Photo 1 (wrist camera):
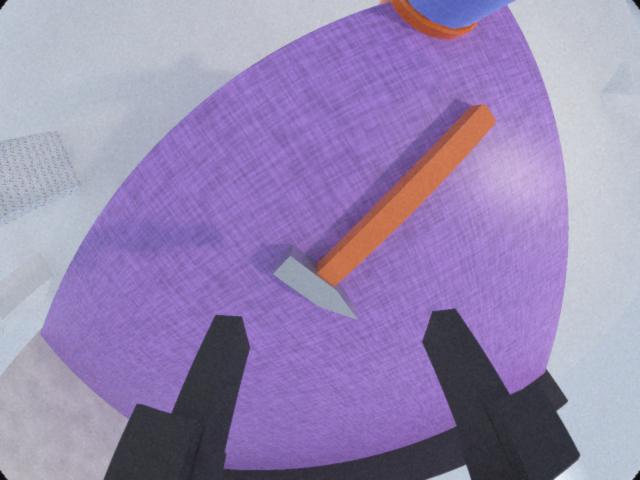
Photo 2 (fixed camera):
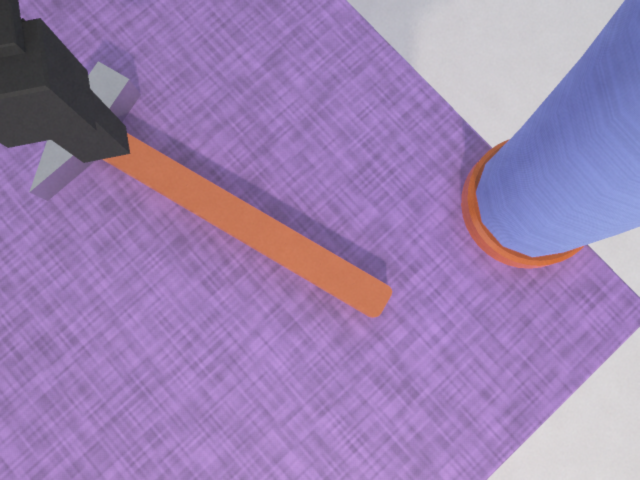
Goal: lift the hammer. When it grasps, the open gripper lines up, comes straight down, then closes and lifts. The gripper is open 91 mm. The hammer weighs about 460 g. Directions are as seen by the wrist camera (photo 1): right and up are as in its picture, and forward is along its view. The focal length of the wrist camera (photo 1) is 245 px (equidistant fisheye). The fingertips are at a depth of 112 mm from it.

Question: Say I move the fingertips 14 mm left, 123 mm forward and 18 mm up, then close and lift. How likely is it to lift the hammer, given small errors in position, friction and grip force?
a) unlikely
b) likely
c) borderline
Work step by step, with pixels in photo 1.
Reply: Open fingertips: (268, 267) and (361, 266)
Their height above the table: 10 mm
Way in: clear.
The fingers overlap it by 15 mm from their tips.
Width at the pads: 79 mm
Once gripped, the pads press on it about 15° from head-on.
Weight: about 460 g
Center of mass: (326, 271), 13 mm horizontally from the middle of where it's gripped
The pads can hold that.
Answer: b

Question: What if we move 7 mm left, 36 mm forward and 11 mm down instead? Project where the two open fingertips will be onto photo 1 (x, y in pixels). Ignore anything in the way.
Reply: (253, 326) and (393, 324)

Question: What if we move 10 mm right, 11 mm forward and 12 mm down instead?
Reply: (272, 345) and (432, 337)

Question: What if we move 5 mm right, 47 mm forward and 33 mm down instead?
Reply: (276, 350) and (402, 346)

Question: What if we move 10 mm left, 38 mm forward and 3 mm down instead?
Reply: (249, 314) and (389, 312)
